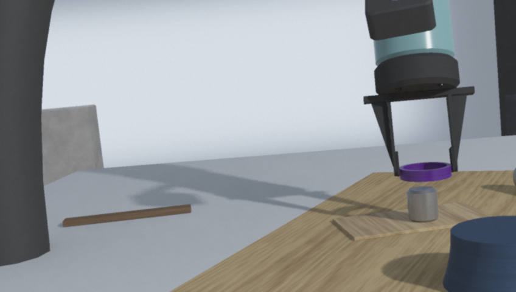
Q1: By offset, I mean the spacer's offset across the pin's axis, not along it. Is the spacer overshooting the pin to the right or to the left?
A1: right

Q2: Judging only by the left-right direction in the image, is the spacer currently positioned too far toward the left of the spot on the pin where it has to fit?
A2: No

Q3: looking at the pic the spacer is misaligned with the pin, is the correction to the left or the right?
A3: to the left
